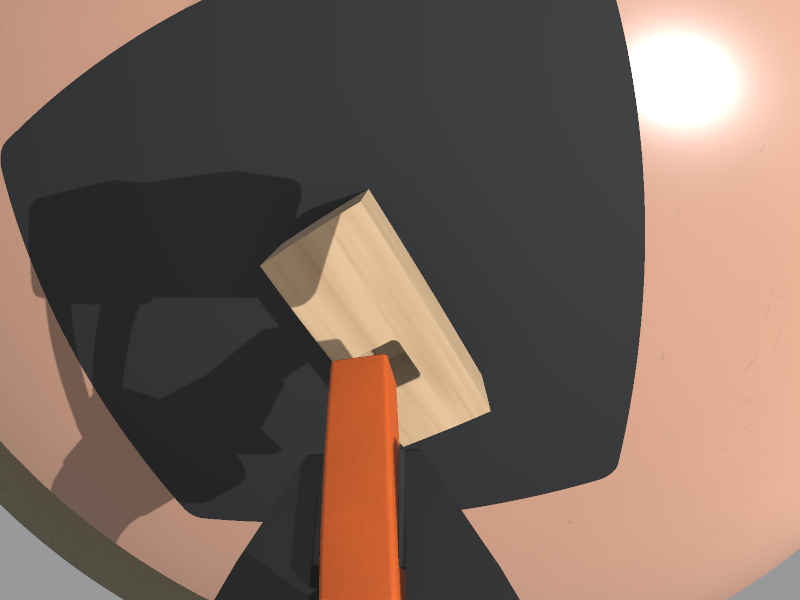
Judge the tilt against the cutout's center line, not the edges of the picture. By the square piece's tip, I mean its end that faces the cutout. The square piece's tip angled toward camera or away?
toward
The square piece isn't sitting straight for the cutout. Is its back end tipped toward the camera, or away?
Away
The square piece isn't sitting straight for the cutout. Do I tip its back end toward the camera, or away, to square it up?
Toward
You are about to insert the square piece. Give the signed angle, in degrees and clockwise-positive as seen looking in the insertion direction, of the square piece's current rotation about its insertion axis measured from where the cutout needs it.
+21°
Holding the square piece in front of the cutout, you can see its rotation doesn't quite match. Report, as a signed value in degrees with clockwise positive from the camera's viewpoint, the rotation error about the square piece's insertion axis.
+21 degrees
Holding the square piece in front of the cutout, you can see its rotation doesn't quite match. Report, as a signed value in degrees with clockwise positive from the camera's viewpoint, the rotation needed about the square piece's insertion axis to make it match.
-21 degrees
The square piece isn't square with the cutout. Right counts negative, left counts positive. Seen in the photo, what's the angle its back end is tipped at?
-6°
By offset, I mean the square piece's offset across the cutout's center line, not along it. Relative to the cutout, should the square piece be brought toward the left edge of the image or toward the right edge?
It should be brought toward the right edge.
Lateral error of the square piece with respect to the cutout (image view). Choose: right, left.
Left
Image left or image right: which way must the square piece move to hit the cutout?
Image right
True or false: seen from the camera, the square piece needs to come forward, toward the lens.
False
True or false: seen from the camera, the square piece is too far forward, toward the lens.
True
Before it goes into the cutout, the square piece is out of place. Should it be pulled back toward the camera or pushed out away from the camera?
Pushed out
